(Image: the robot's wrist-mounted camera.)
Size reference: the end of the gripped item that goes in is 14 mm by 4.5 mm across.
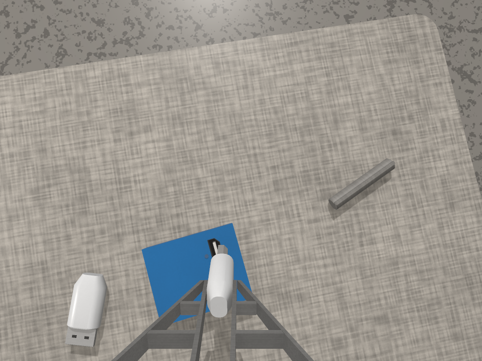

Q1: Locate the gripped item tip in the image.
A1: (223, 257)
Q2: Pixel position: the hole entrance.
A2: (216, 253)
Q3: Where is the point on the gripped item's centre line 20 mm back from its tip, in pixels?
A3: (221, 282)
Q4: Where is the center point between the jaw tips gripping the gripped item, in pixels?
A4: (220, 284)
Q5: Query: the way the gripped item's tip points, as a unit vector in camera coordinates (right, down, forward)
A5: [0.00, -0.34, 0.94]
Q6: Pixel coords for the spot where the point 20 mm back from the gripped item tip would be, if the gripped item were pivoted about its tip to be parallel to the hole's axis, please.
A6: (223, 262)
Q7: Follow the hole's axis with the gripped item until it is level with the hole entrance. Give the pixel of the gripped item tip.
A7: (223, 254)
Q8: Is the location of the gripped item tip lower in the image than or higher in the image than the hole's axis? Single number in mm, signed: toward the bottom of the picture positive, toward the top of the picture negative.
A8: 1.0
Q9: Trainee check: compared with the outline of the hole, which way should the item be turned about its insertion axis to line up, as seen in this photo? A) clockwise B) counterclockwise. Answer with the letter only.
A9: B
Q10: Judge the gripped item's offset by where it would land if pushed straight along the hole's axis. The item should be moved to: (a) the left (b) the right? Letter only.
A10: a
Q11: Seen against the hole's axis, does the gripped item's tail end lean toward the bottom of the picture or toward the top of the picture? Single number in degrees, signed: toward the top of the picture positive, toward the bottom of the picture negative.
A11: -26
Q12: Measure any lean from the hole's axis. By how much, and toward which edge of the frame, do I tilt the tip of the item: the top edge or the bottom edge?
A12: 26° toward the bottom edge
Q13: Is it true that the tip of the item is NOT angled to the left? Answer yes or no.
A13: yes
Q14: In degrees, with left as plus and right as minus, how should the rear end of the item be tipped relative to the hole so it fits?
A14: -3°
